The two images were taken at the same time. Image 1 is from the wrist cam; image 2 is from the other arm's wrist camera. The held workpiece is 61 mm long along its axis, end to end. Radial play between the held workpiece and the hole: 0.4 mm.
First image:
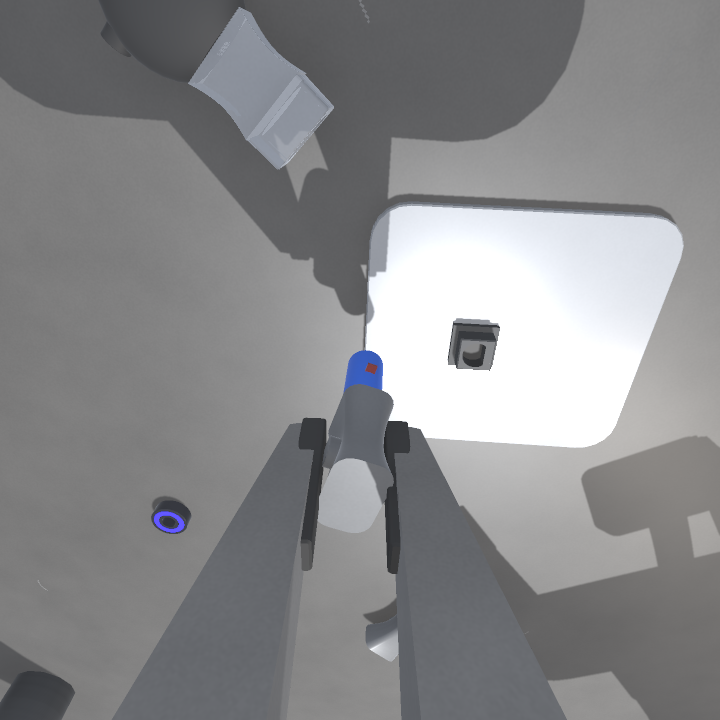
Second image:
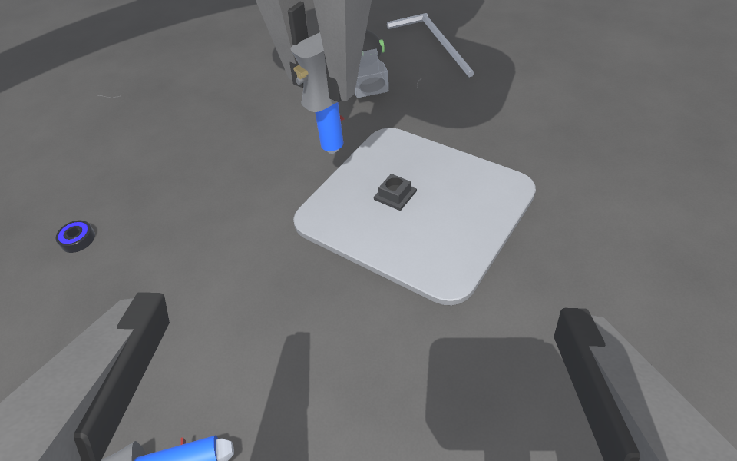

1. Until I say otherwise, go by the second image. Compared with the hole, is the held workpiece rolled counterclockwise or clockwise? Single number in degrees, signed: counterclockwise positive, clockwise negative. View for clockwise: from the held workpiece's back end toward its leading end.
-17
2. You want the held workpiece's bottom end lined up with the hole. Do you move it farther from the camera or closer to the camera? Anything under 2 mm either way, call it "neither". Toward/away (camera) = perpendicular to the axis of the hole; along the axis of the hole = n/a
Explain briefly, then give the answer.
The second image: leading end at (333, 151), hole at (394, 184)
The first image: leading end at (366, 358), hole at (476, 355)
Let g be the gap along the axis, d the offset away from the second image's camera, and s the offset to the right in the second image
s ≈ -29.0 mm
In the second image it looks 18.2 mm out along the axis: 0.72 g + 0.69 d + 0.05 s = 18.2
In the first image it looks -9.2 mm out along the axis: 0.52 g - 0.83 d - 0.22 s = -9.2
Solving: g = 5.8 mm, d = 22.4 mm
=> closer
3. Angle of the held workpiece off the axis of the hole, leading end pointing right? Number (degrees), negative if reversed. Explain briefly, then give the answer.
Leading end at (333, 151)
50 mm back along its center line: (319, 65)
If it were straight, that would be at (320, 65)
The difference has a component of 0.3 px left
At about 2.25 px/mm, that's 0.3 / 2.25 = 0.1 mm
Its back end leans asin(0.1 / 50) = 0° that way
=> 0
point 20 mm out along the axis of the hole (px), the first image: (486, 388)
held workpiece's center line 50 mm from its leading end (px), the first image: (355, 464)
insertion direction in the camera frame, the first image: [0.06, -0.50, 0.86]
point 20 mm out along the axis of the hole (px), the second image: (393, 153)
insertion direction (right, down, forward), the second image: [0.07, 0.66, 0.75]
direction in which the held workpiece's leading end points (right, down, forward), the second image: [0.07, 0.66, 0.75]
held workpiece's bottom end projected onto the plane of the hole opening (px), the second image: (334, 160)
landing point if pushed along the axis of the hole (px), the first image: (367, 349)
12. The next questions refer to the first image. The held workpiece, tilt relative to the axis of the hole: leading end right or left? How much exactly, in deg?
0 degrees
